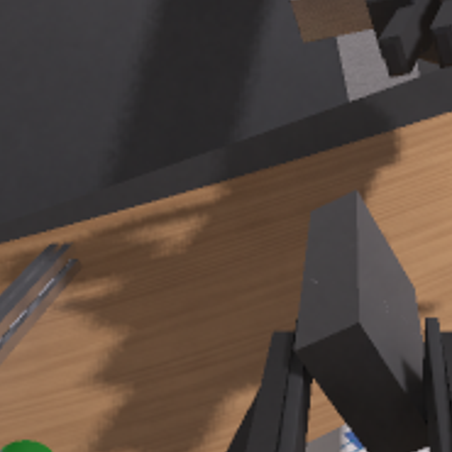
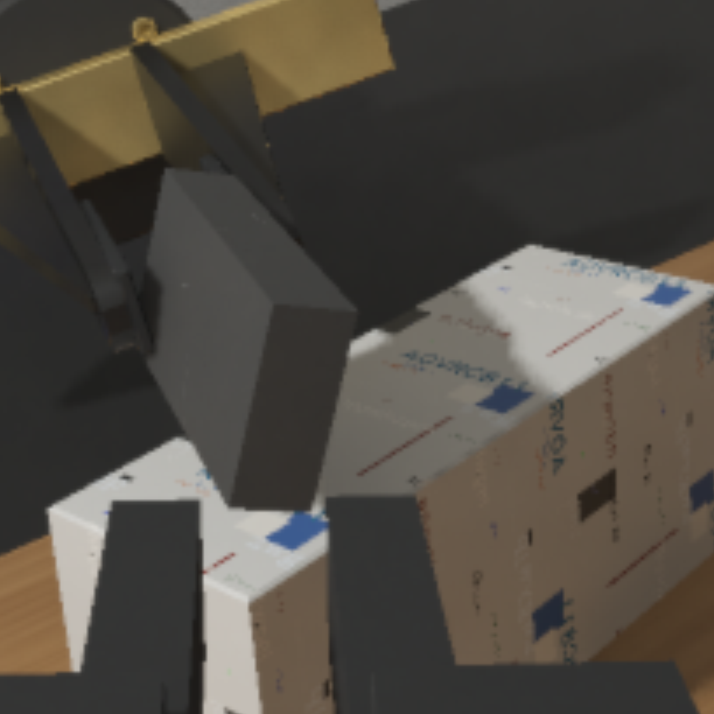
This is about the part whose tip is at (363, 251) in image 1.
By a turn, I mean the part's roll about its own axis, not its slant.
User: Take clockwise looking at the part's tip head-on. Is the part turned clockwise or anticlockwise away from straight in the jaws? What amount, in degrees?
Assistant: clockwise, 28°
